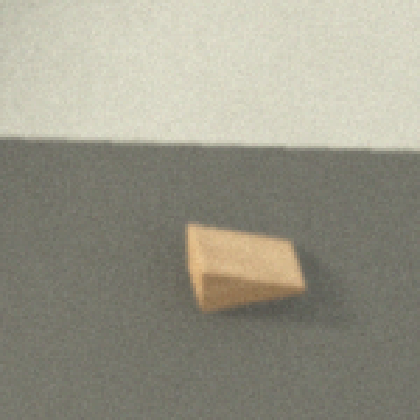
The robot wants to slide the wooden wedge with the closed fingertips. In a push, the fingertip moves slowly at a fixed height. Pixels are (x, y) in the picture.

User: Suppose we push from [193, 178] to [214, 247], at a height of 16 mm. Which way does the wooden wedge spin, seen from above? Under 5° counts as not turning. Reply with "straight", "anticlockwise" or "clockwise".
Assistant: anticlockwise
